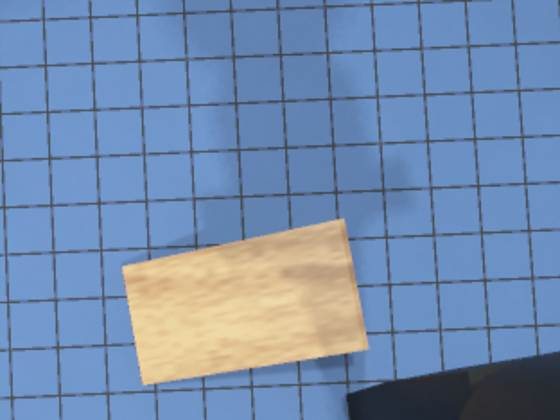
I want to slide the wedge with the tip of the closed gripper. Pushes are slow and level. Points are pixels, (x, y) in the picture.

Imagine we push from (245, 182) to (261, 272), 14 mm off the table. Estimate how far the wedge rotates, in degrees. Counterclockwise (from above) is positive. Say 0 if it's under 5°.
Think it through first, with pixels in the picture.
In the picture, it goes mostly down.
The center of mass is at (263, 302).
The push's line passes through the center of mass.
Pushing down, through the center of mass, slides it with almost no turn.
Answer: 0
